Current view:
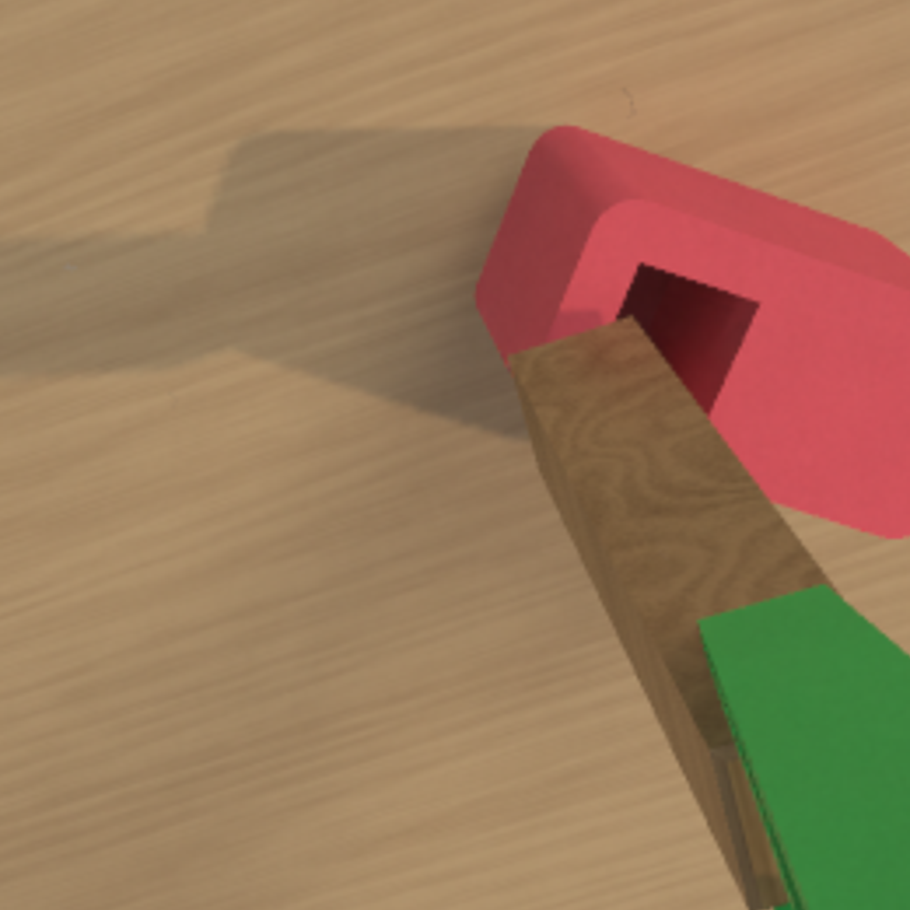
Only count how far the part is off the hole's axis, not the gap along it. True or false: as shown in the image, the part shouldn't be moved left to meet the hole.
True
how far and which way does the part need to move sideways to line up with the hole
9.9 mm right
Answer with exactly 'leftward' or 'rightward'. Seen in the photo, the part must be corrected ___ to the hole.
rightward
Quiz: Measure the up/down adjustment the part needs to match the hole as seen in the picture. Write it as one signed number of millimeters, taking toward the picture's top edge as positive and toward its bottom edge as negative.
+4.7 mm
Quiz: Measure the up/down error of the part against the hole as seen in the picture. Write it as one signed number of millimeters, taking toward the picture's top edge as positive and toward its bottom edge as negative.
-4.7 mm
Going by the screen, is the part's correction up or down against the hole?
The correction is up on the screen.
